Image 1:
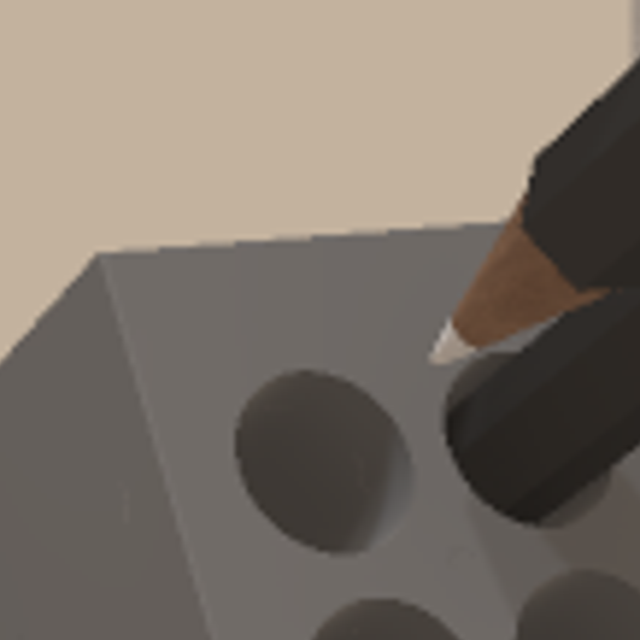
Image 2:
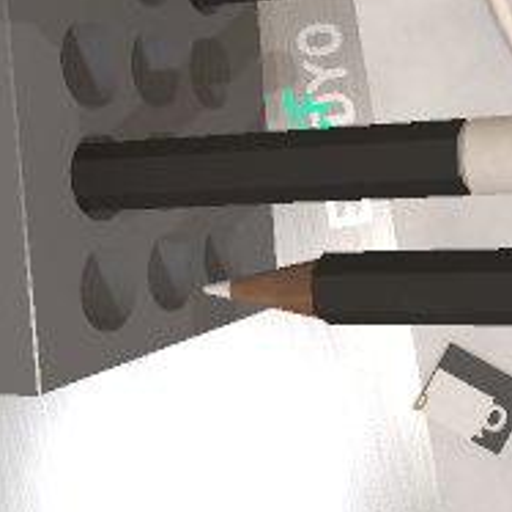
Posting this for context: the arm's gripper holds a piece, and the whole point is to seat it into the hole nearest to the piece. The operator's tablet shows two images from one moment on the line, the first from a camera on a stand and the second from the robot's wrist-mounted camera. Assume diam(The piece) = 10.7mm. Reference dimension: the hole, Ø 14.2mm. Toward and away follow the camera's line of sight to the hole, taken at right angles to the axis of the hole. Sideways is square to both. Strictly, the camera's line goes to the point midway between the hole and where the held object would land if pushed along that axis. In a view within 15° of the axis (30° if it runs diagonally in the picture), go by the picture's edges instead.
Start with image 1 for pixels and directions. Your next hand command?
It's lined up and straight, so push it straight in.
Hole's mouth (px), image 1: [325, 462]
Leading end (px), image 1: [437, 358]
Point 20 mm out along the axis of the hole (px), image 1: [460, 343]
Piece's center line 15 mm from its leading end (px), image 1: [548, 259]
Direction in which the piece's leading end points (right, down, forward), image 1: [-0.42, 0.38, 0.82]
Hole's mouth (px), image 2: [109, 287]
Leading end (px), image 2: [205, 289]
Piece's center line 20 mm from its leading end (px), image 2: [323, 288]
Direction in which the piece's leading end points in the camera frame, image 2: [-0.94, 0.04, 0.34]
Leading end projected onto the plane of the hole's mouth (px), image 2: [109, 290]
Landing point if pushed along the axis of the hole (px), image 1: [320, 462]
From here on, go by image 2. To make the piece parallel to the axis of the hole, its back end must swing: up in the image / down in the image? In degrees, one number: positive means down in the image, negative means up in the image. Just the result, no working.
0
